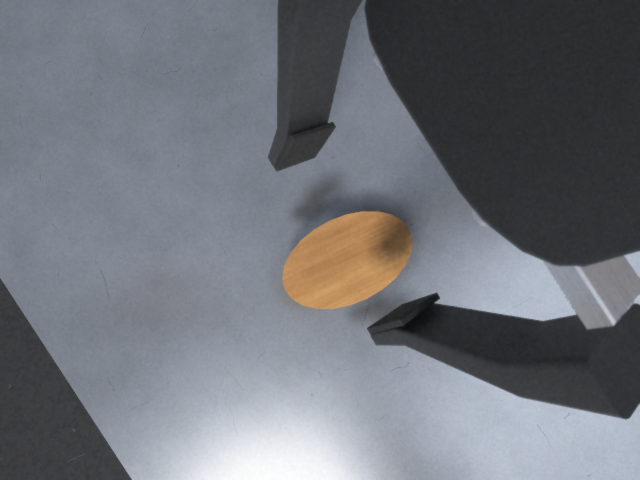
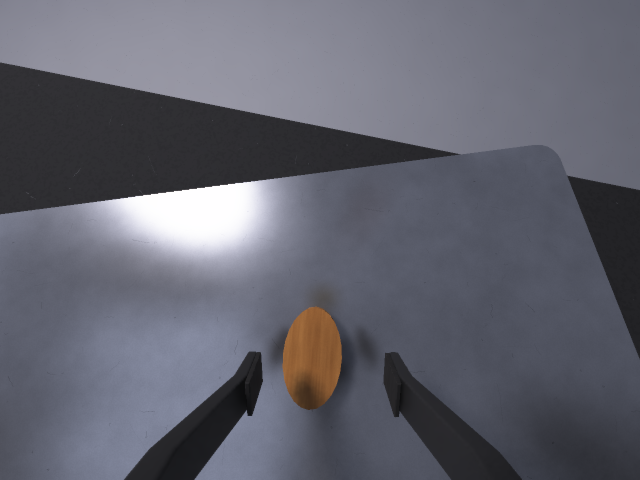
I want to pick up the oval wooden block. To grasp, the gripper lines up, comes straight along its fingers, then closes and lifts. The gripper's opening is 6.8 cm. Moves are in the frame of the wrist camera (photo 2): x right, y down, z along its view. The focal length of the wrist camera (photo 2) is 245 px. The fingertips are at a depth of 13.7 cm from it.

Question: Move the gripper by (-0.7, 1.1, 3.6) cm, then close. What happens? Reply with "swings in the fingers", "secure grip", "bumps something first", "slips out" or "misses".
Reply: secure grip
